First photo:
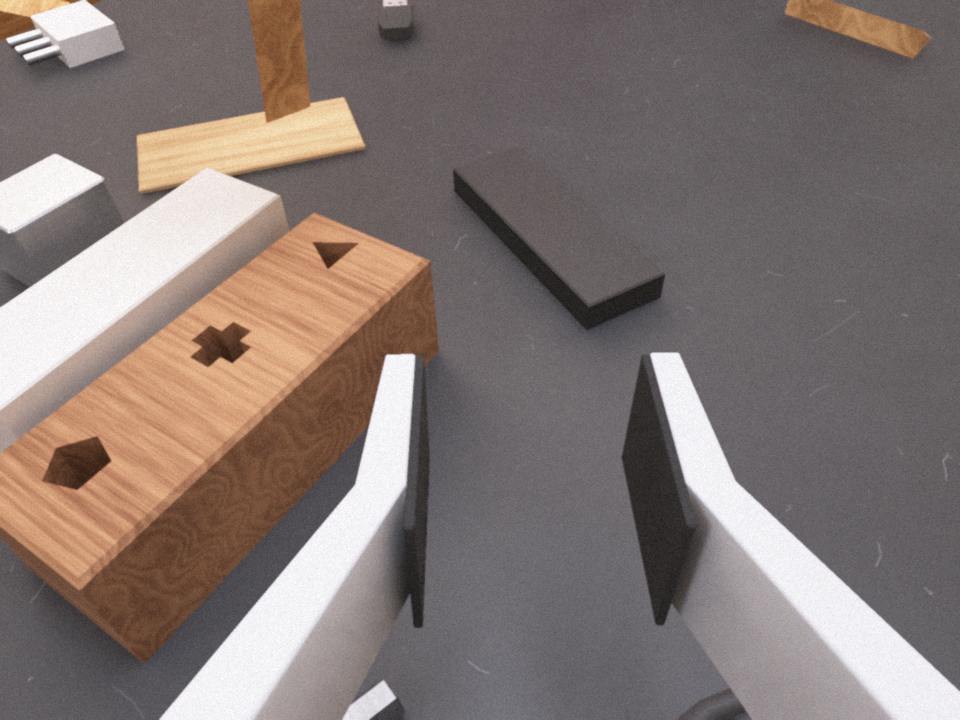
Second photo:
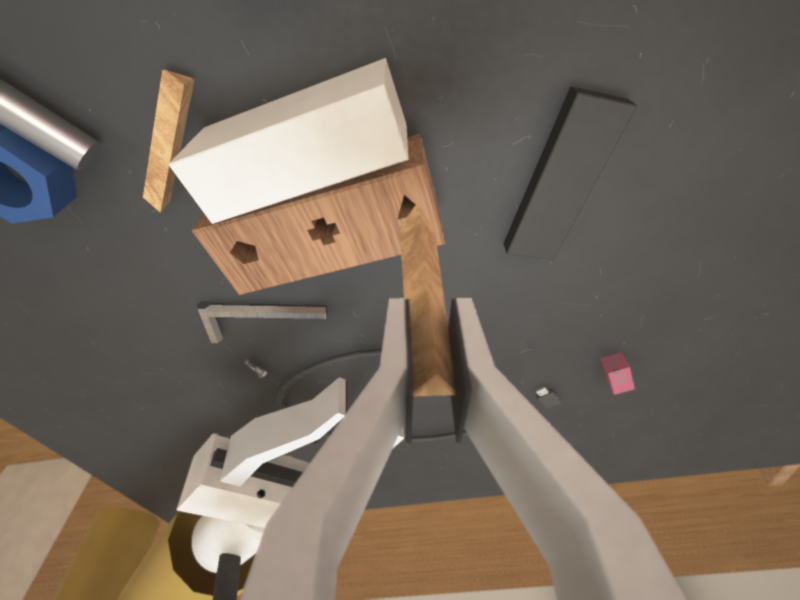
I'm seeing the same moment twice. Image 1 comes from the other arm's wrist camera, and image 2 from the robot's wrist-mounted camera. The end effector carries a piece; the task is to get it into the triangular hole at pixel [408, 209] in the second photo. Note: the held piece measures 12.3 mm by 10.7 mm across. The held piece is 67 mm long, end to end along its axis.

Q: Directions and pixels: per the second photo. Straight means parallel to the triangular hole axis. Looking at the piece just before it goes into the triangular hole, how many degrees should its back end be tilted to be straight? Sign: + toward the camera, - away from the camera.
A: +9°
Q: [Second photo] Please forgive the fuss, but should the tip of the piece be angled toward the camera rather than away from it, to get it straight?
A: No
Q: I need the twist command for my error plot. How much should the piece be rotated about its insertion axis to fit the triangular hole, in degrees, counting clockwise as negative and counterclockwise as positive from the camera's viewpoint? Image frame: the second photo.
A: 17°
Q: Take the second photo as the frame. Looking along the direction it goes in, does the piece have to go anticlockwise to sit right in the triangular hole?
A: Yes
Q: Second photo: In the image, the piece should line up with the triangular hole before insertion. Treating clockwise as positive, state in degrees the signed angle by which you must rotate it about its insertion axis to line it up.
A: -17°
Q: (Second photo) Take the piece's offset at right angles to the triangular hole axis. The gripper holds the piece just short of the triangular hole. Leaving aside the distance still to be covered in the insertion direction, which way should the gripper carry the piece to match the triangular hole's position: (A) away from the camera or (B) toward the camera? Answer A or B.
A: A
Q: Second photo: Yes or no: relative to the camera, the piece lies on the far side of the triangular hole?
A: No
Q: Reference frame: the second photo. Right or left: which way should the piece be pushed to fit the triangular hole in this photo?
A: It should be pushed to the left.
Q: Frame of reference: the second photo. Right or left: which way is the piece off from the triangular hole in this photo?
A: It's off to the right.
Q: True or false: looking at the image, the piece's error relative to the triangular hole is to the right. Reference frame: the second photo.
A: True
